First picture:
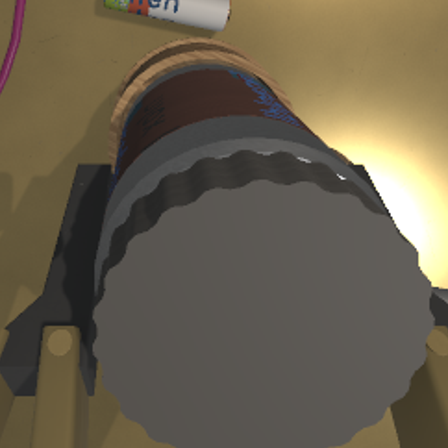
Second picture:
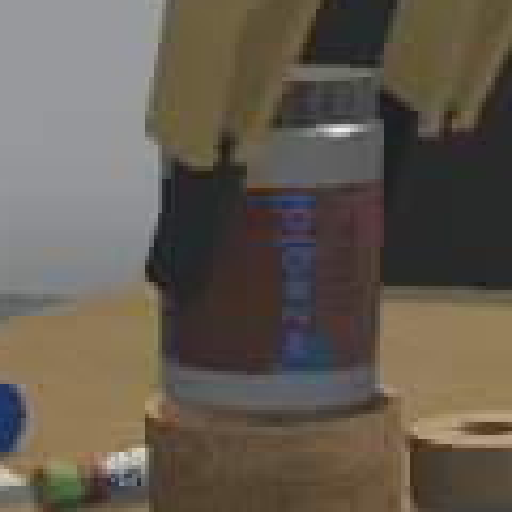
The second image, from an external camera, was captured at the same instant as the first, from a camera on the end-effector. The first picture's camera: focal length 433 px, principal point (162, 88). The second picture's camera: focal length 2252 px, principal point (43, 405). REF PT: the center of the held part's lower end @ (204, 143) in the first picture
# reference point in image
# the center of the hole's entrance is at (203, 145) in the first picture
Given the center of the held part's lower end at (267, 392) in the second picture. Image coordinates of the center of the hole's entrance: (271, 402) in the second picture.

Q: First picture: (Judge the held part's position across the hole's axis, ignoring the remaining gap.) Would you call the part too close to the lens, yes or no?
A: Yes
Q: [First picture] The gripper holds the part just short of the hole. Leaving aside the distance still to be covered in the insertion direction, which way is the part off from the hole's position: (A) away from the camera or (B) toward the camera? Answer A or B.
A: B
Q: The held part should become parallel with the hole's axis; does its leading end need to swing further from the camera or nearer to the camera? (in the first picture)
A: Further
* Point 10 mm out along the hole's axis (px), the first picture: (206, 155)
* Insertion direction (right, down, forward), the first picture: [0.00, -0.20, 0.98]
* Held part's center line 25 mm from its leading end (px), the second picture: (268, 305)
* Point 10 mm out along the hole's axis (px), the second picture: (270, 367)
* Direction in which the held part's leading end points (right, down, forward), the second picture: [0.01, 0.97, 0.22]
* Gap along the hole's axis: 2.6 mm
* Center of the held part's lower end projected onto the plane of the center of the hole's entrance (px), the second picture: (267, 401)
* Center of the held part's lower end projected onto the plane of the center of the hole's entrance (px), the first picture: (203, 141)
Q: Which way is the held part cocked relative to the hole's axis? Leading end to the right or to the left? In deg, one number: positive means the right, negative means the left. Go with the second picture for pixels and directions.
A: -2.7
